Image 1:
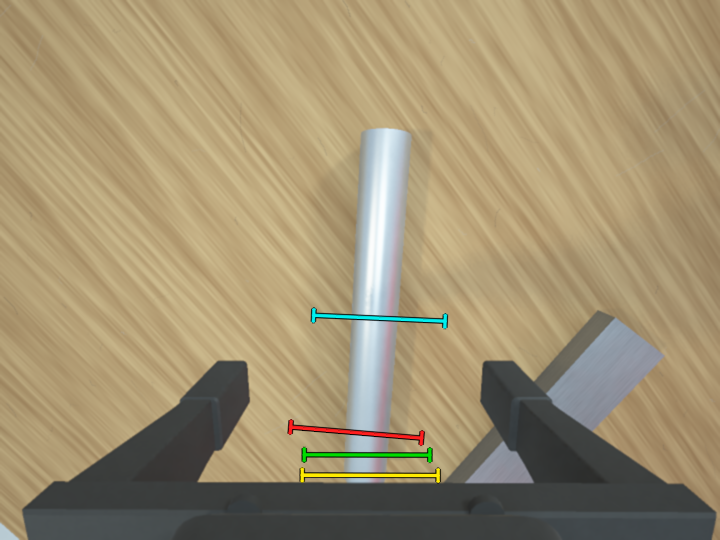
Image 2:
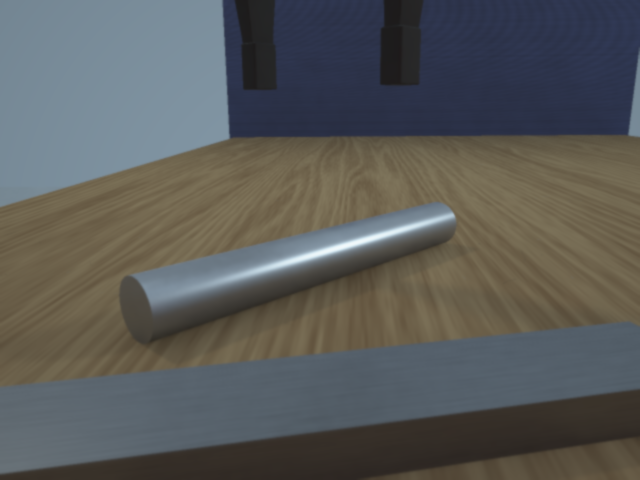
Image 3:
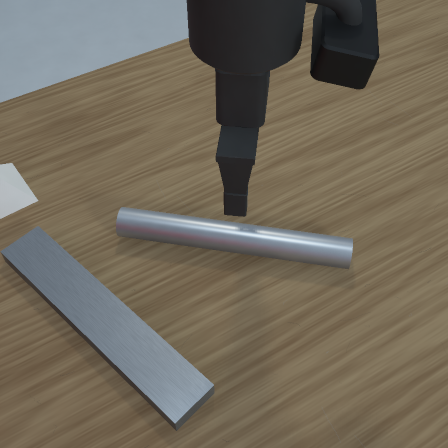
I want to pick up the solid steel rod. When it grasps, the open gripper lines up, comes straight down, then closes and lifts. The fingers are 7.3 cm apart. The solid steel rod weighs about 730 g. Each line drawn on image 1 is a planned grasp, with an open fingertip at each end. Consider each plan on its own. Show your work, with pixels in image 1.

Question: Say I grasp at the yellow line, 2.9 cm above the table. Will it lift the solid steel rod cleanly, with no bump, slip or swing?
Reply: Open fingertips: [302, 475] and [438, 475]
Way in: clear.
Between the pads: nothing. They close 0.4 cm short of it.
Answer: No

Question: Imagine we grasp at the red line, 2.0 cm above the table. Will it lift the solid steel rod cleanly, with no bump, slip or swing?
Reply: Open fingertips: [290, 427] and [421, 438]
Way in: clear.
The fingers overlap it by 0.5 cm from their tips.
They meet a corner or a slope.
That's too steep for friction to hold.
Answer: No

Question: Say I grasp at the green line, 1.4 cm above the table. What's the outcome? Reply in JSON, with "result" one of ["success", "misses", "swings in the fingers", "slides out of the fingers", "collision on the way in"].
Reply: Open fingertips: [304, 454] and [429, 455]
Way in: clear.
The fingers overlap it by 1.1 cm from their tips.
Width at the pads: 2.4 cm
Once gripped, the pads press on it about 5° from head-on.
Weight: about 730 g
Center of mass: [374, 319], 8.2 cm horizontally from the middle of where it's gripped
That's more twist than the pads can resist.
Answer: {"result": "swings in the fingers"}
